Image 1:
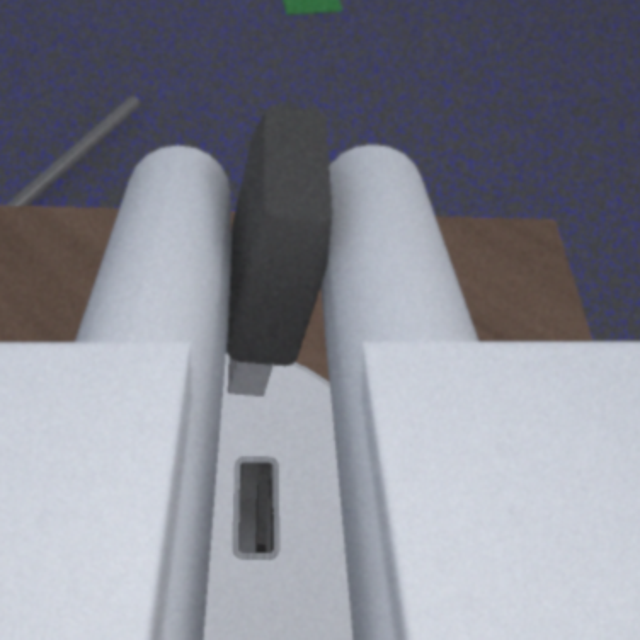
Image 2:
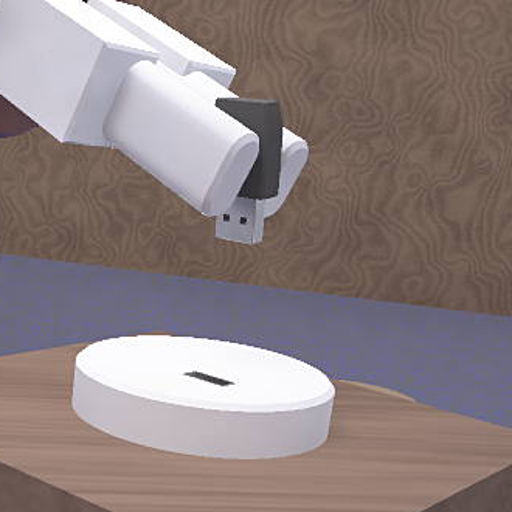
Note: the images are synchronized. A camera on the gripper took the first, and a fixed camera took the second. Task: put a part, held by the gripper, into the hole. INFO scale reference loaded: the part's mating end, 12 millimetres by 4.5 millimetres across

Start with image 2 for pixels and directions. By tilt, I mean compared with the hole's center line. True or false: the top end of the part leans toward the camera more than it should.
True
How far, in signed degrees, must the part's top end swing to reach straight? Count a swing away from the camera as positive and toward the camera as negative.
+6°
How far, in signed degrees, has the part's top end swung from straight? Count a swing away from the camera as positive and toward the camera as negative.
-6°
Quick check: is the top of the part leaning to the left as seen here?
Yes.
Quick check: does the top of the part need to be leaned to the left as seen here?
No.
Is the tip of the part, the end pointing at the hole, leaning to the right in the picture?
Yes
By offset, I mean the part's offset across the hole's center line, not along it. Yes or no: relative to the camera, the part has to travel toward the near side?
Yes
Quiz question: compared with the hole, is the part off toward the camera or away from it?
Away from it
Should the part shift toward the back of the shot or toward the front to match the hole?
Toward the front
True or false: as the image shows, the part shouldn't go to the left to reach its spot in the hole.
False
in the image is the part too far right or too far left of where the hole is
too far right
